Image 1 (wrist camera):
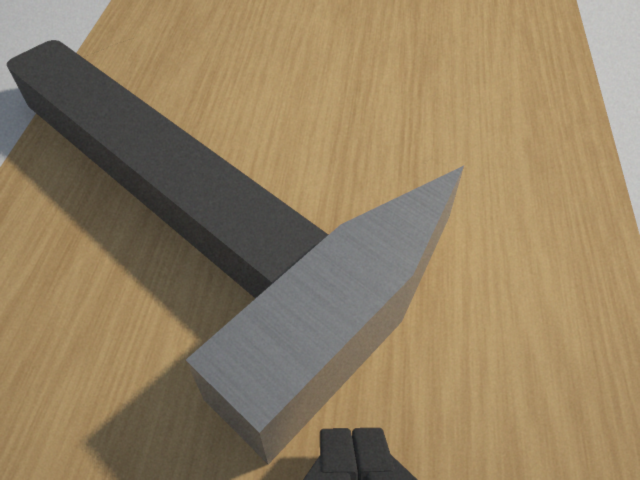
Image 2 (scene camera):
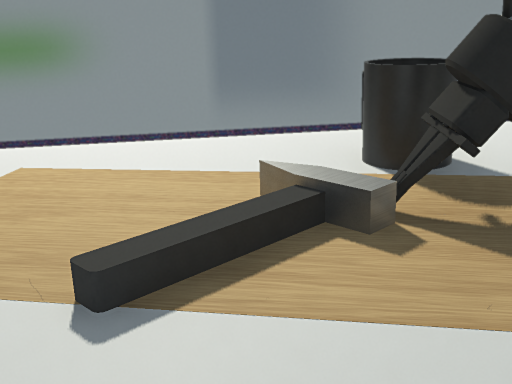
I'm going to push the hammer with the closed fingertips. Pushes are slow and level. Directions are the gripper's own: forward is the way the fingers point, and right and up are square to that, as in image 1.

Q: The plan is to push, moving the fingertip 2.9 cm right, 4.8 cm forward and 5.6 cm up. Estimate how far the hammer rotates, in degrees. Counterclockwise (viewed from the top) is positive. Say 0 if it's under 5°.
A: 11

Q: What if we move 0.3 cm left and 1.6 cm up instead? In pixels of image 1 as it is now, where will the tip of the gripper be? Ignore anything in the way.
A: (342, 390)

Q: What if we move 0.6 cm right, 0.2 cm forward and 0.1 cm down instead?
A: (371, 441)

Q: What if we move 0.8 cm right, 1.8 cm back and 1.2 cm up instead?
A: (386, 426)

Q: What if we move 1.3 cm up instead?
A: (351, 399)

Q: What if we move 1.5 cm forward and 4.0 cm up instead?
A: (347, 302)
